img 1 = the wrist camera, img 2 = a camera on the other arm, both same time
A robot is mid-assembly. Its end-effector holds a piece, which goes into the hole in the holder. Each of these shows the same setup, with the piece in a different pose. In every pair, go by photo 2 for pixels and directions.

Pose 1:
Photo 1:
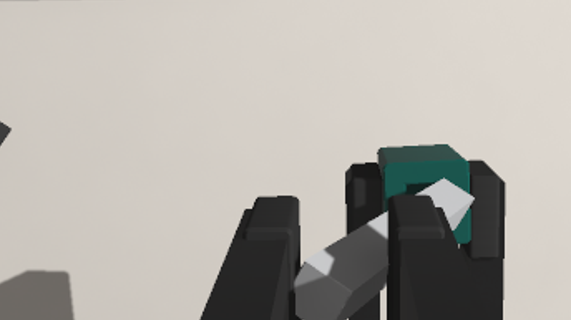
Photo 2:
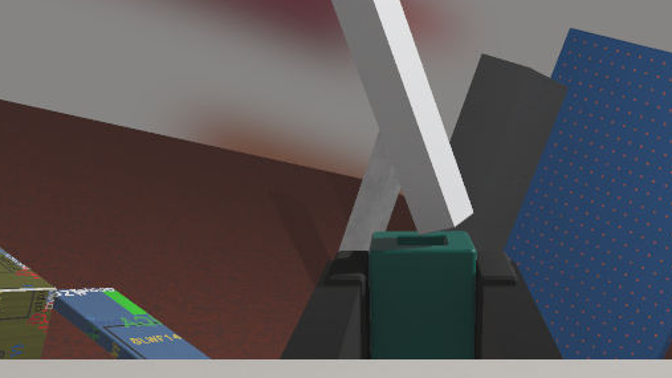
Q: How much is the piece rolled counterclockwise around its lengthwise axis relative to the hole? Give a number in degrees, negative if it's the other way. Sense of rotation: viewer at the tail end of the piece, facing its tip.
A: -33.0

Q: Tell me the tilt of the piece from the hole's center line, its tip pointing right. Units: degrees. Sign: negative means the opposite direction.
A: 20.0

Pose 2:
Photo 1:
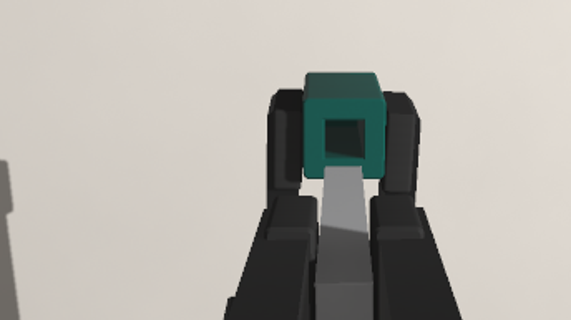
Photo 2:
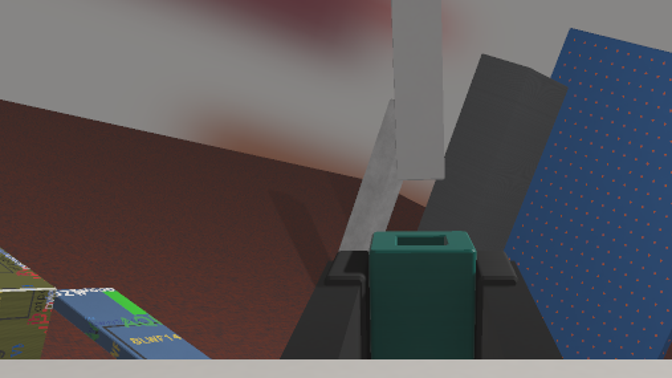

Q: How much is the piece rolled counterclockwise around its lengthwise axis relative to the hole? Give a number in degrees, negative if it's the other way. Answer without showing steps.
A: 0.7

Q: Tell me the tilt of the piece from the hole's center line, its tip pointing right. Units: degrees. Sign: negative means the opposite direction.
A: 1.5

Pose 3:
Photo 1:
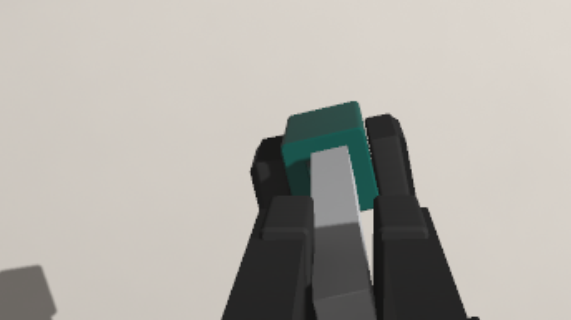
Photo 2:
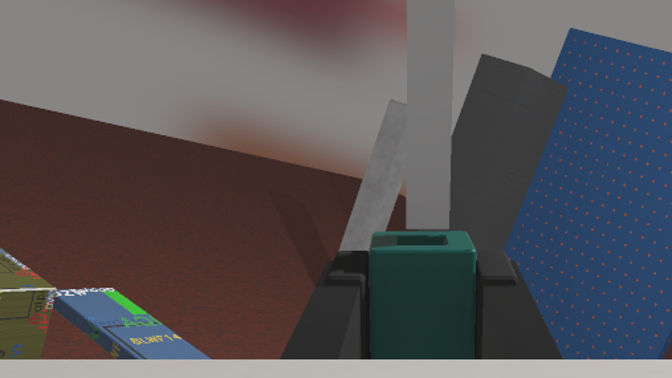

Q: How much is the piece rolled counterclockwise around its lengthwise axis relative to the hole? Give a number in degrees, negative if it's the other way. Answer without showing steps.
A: -0.6

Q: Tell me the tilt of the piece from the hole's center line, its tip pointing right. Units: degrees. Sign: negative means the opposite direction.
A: -0.7

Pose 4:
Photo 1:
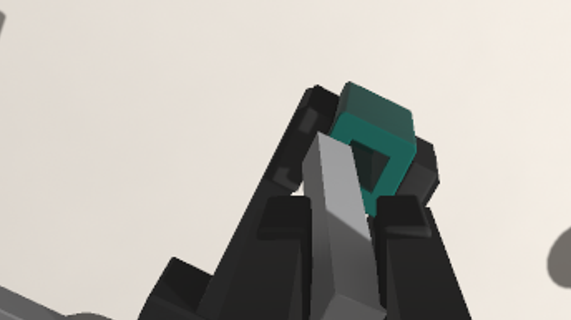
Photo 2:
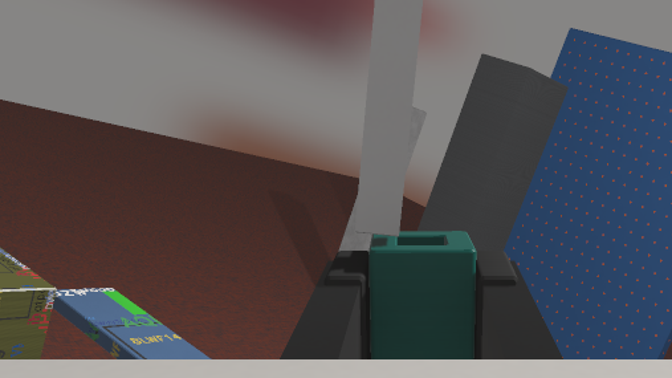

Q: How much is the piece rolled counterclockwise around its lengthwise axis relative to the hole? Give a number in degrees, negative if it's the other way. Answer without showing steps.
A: -0.7

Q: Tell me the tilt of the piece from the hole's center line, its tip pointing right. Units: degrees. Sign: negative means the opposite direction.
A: -6.3
